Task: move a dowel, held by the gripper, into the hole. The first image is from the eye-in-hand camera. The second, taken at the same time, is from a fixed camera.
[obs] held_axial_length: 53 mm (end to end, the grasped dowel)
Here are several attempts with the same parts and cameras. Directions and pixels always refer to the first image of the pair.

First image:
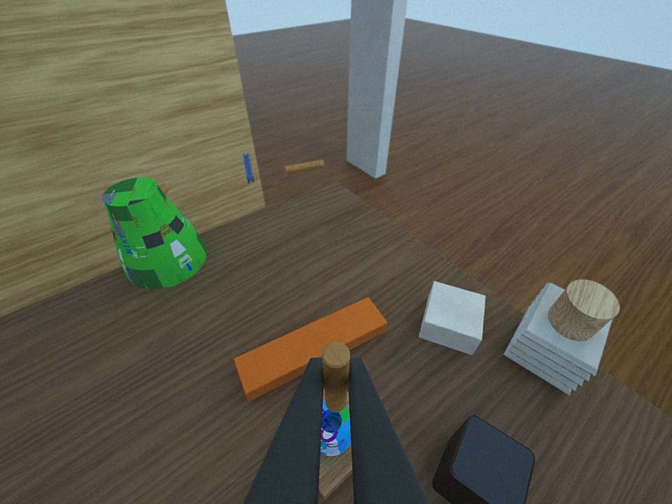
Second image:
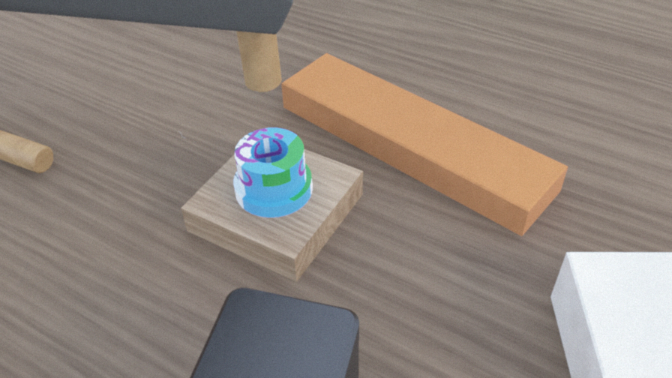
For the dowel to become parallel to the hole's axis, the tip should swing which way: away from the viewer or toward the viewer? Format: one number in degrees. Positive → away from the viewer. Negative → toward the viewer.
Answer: -1
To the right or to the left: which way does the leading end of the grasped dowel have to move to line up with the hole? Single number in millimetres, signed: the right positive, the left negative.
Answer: -3
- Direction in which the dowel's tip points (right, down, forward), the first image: [0.00, 0.69, 0.72]

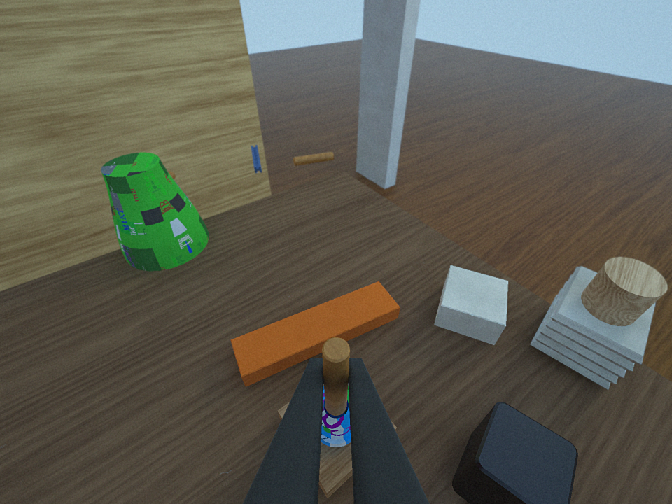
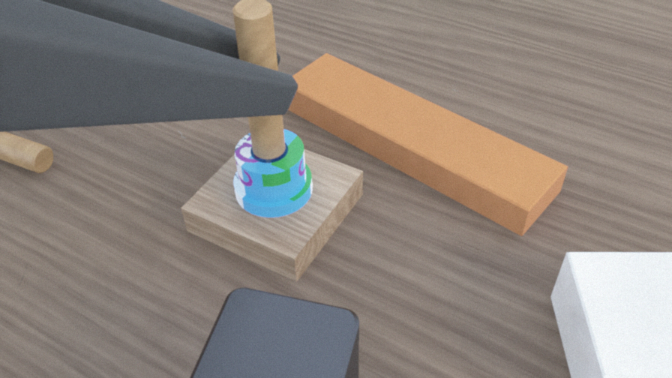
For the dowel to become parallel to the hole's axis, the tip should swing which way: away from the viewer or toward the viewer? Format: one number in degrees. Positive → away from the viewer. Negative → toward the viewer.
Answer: 0
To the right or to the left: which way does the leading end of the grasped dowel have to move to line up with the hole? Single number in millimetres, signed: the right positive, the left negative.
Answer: 0
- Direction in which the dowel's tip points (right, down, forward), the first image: [0.00, 0.74, 0.67]

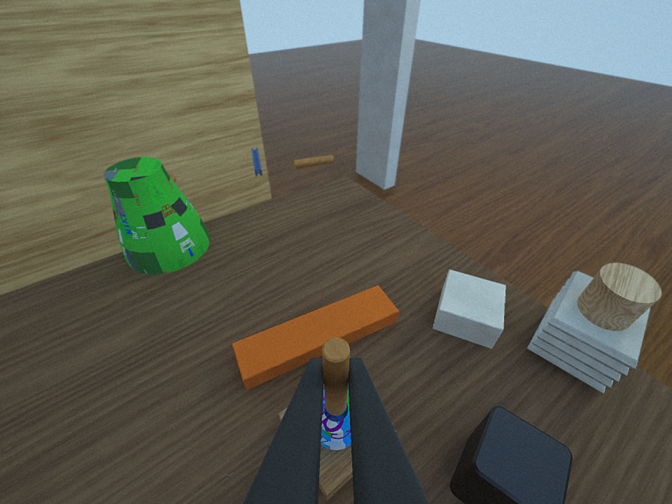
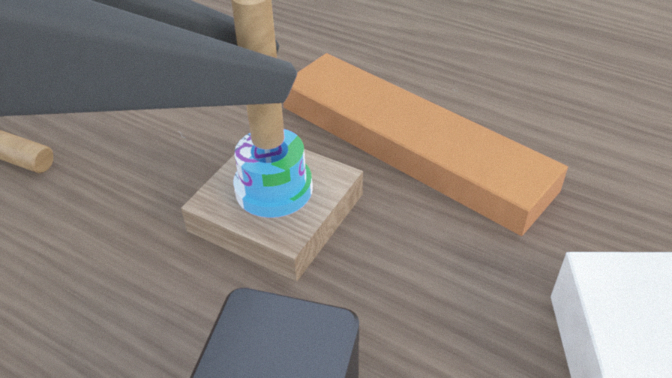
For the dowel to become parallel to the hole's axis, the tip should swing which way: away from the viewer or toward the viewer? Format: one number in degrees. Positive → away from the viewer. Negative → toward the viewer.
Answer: 0
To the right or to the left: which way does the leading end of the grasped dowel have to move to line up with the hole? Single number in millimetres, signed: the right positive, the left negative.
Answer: 0
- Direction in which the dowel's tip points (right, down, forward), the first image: [0.00, 0.74, 0.67]
